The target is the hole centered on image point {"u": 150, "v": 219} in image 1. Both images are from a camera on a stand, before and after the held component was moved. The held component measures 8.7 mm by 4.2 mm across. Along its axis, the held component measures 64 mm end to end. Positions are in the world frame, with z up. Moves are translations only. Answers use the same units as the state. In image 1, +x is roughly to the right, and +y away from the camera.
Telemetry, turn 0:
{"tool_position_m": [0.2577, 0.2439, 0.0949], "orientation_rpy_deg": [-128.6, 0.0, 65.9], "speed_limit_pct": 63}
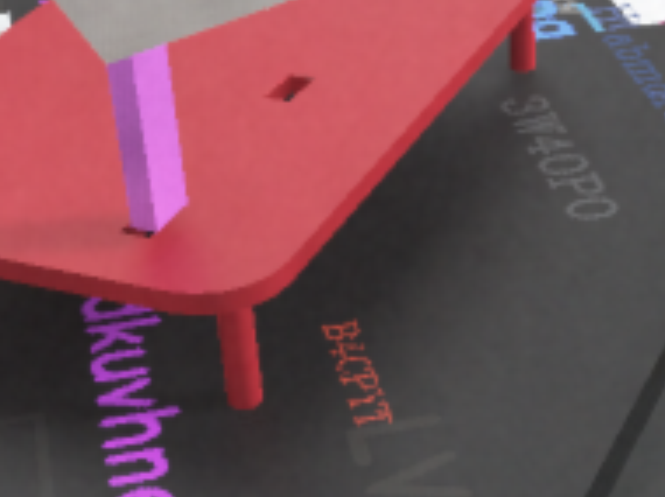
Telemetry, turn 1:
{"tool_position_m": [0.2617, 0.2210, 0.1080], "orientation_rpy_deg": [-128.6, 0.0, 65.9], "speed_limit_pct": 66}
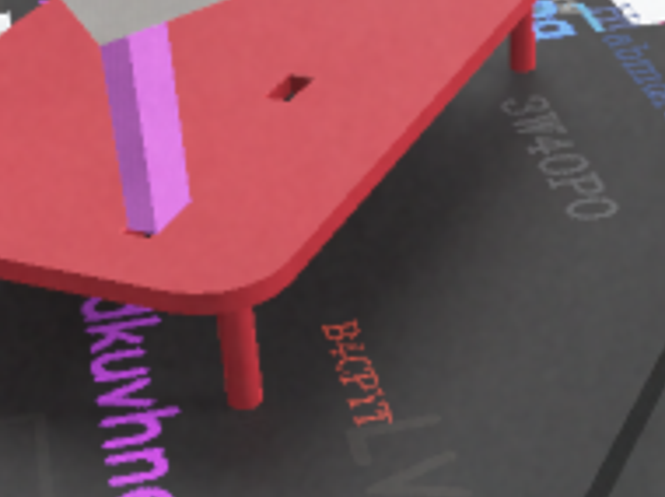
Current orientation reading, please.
[-128.6, 0.0, 65.9]
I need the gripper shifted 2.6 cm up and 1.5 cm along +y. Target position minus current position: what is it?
[0.0000, 0.0150, 0.0260]
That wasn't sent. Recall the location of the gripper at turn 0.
[0.2577, 0.2439, 0.0949]
